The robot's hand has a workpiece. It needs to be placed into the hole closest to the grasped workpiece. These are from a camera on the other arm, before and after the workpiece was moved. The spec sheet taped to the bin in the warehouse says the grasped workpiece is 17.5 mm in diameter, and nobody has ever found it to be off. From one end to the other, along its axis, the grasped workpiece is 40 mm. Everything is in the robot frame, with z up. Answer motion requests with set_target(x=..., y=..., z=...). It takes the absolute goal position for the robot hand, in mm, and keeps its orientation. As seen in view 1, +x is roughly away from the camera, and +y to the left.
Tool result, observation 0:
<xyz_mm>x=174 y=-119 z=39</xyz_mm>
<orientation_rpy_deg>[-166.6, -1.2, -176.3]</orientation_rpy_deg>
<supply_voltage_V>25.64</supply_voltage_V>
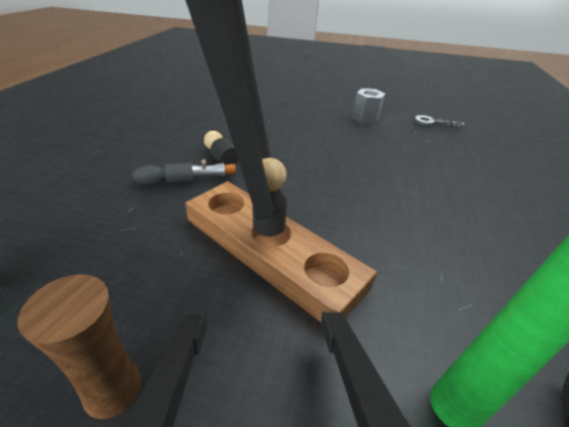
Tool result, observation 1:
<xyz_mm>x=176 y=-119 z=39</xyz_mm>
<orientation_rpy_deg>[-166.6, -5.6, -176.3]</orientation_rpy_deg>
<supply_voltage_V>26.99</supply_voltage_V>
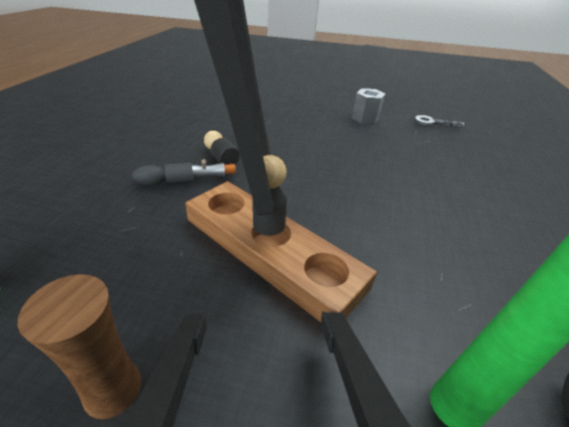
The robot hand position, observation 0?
x=174 y=-119 z=39
